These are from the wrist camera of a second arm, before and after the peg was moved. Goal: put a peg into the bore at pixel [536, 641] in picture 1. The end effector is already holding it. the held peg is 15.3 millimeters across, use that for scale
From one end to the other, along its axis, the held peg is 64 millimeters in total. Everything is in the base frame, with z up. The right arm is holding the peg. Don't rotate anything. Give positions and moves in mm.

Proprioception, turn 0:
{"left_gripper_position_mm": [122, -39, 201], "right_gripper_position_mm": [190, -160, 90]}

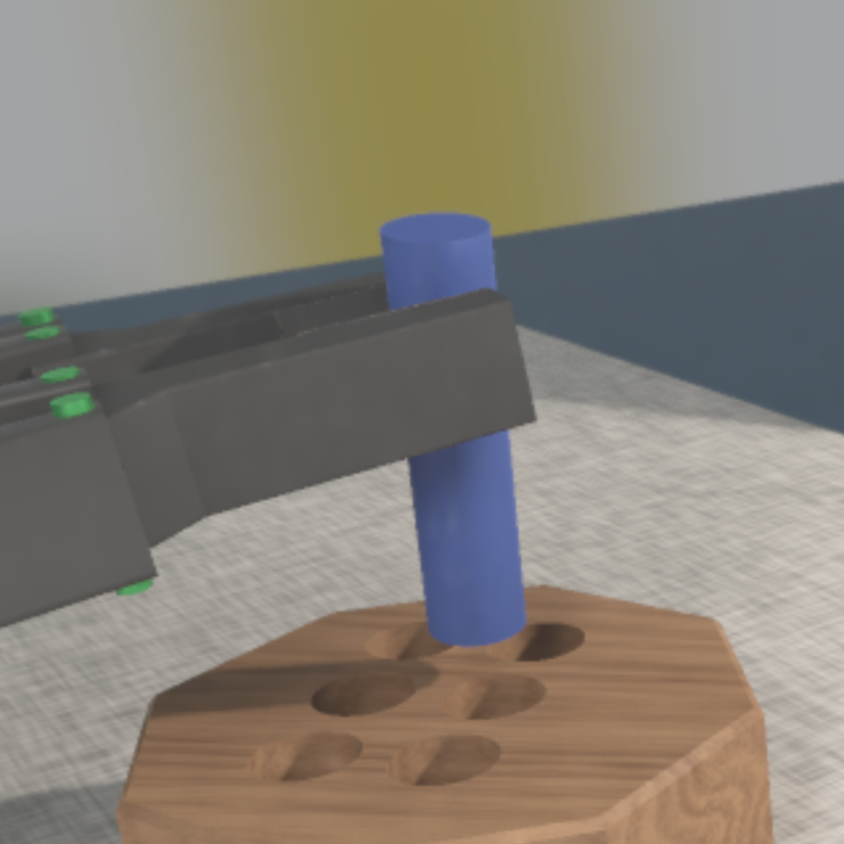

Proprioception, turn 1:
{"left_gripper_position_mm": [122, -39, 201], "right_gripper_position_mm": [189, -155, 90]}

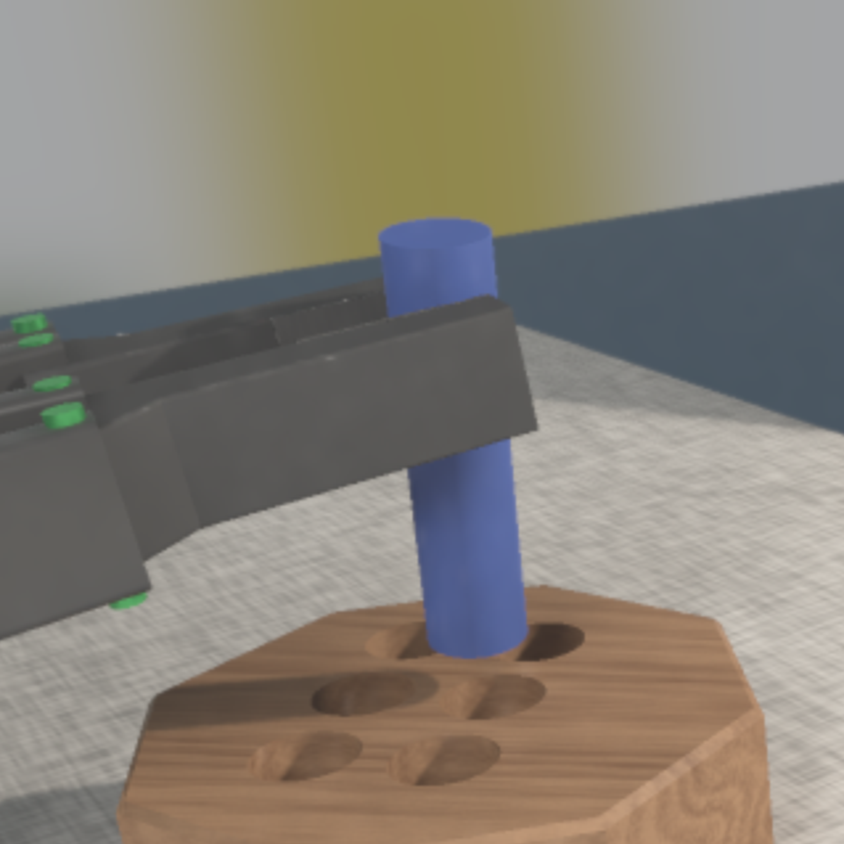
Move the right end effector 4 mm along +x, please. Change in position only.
[4, 0, 0]

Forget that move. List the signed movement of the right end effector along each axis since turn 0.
[-1, 5, 0]
